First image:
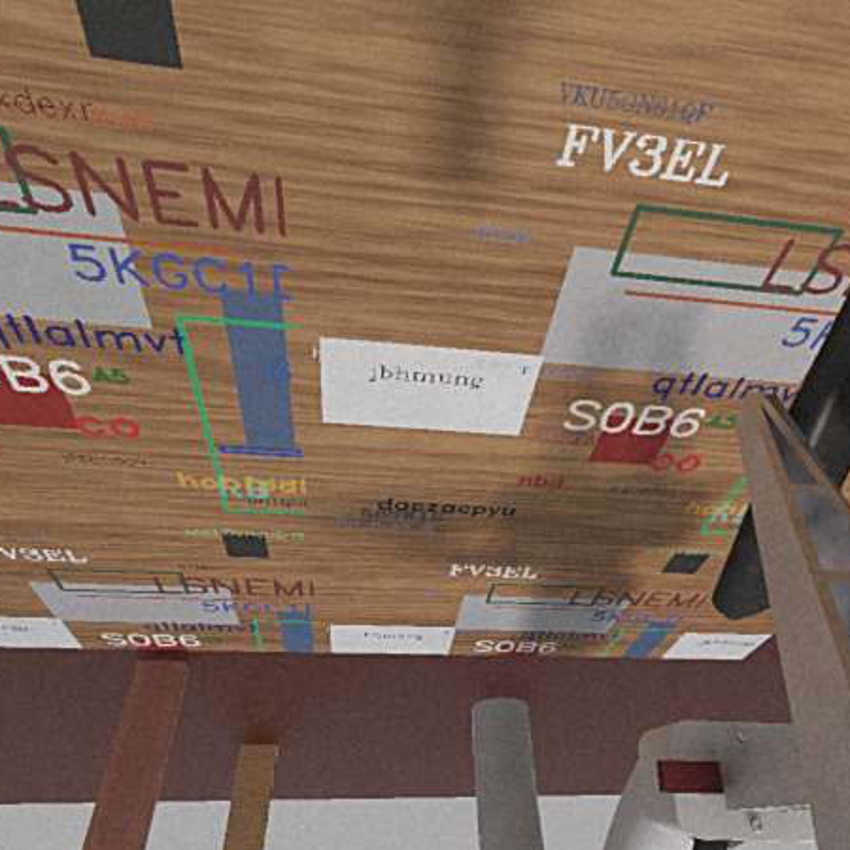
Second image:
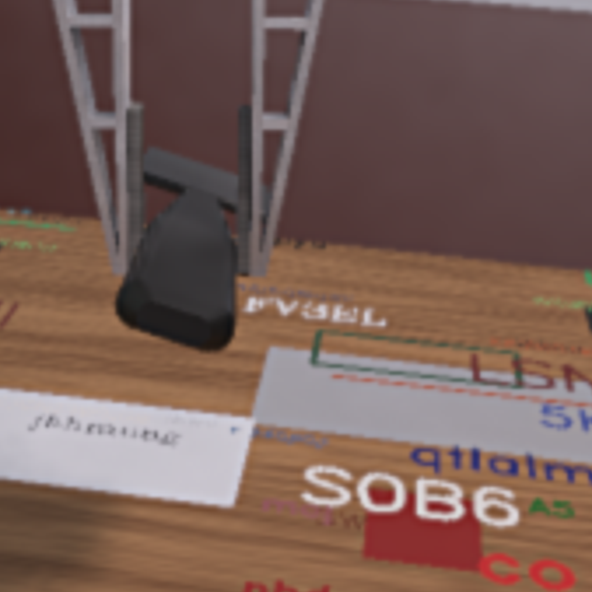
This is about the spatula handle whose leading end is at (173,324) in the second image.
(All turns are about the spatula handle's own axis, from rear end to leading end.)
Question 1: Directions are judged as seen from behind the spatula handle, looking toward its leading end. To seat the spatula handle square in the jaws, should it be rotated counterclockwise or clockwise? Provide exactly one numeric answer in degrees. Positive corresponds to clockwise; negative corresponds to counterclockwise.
+18.1

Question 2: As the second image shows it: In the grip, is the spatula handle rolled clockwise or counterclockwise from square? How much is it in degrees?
Clockwise, 18.1 deg

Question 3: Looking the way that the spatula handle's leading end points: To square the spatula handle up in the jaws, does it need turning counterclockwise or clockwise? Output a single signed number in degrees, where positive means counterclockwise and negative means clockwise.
-18.1

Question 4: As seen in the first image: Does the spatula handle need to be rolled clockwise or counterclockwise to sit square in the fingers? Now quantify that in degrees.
Clockwise, 18.1 deg
